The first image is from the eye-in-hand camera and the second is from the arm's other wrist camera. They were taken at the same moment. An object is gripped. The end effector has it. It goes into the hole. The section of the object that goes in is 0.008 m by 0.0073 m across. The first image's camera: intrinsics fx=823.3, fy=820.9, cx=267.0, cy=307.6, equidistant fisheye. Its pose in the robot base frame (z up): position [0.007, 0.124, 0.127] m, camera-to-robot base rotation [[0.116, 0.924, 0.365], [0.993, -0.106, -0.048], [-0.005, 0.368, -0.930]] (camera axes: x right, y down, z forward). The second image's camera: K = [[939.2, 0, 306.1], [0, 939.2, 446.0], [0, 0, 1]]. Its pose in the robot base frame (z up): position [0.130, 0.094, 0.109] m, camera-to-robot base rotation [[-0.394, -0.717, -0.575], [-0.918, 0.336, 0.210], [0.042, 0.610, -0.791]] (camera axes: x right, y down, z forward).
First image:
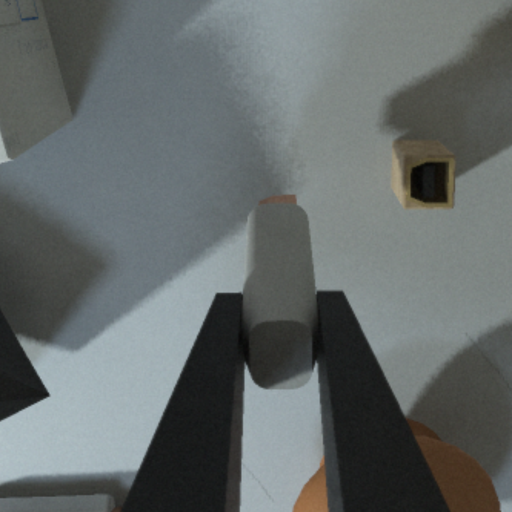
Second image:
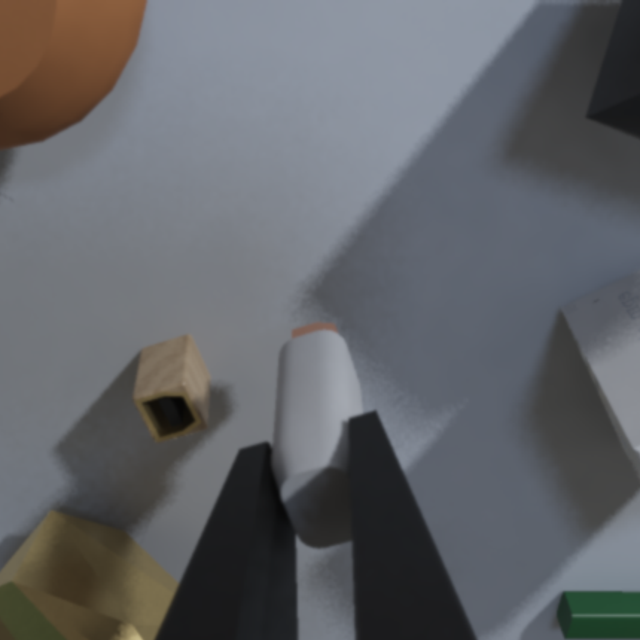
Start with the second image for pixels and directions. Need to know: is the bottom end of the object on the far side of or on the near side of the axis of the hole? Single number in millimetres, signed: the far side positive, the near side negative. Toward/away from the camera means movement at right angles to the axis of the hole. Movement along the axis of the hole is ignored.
-16
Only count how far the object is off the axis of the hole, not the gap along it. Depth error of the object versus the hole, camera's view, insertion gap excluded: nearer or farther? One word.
nearer
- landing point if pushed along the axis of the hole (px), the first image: (277, 212)
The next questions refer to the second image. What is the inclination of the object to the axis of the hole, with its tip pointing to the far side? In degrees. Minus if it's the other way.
8
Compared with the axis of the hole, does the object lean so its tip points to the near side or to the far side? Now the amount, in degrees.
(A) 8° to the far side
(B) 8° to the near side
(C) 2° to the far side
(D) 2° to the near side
A
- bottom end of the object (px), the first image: (277, 213)
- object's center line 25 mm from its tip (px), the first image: (279, 271)
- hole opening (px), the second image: (170, 414)
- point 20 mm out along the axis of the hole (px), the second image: (161, 485)
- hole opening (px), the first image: (429, 182)
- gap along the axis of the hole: 1 mm
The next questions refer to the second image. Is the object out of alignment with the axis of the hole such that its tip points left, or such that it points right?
right
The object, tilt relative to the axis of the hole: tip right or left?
right
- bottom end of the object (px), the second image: (319, 343)
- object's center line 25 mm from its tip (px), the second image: (320, 410)
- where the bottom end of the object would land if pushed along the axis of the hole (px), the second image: (319, 341)
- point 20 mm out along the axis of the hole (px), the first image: (450, 208)
